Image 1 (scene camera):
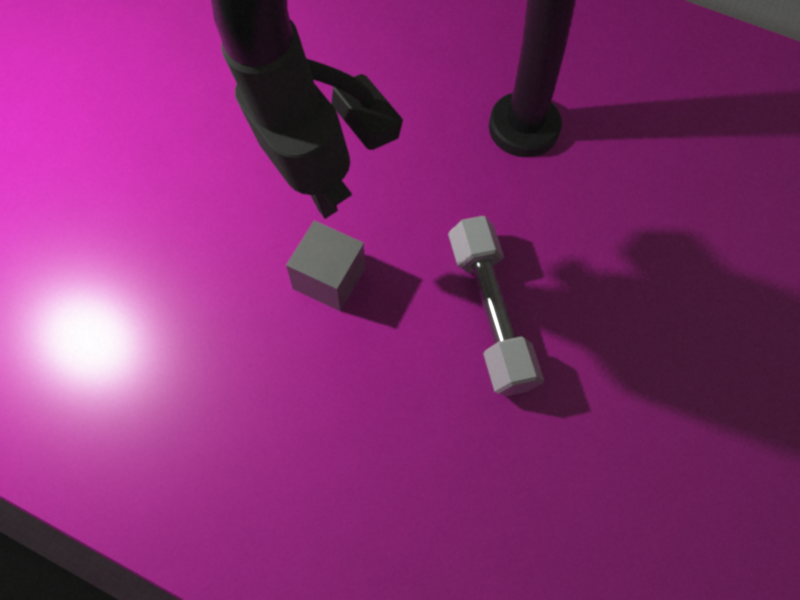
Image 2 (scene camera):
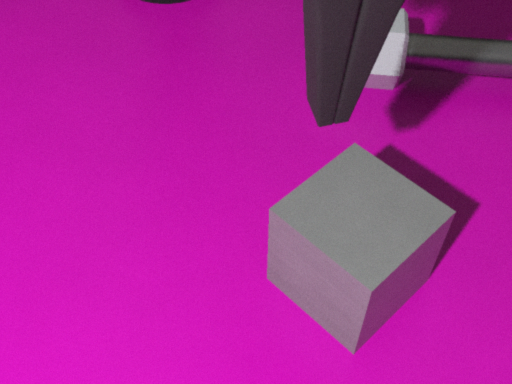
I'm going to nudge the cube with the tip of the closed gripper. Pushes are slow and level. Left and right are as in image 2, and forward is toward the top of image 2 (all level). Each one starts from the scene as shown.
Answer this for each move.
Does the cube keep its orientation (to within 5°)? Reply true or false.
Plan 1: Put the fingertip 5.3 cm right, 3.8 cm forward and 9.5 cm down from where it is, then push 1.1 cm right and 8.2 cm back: false
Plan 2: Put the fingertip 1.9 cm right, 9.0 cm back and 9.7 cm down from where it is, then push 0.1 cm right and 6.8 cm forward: true
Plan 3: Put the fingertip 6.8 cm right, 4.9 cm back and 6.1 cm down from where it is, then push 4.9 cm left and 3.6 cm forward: true
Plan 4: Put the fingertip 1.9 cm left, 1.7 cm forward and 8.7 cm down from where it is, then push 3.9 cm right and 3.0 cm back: true
